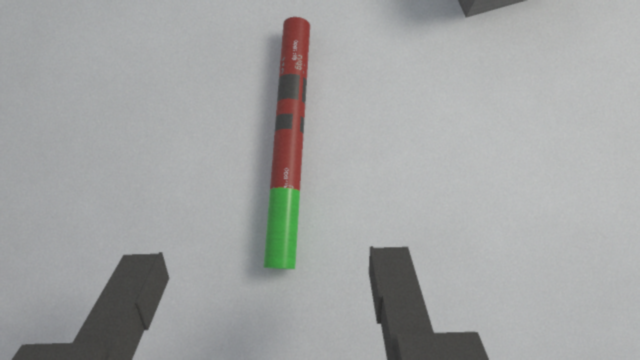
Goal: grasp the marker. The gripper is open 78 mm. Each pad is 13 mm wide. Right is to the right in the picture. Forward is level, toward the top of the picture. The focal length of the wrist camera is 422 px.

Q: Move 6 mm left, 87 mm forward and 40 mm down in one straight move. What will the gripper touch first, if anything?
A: Nothing

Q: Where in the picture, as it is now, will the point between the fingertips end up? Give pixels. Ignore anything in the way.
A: (271, 98)
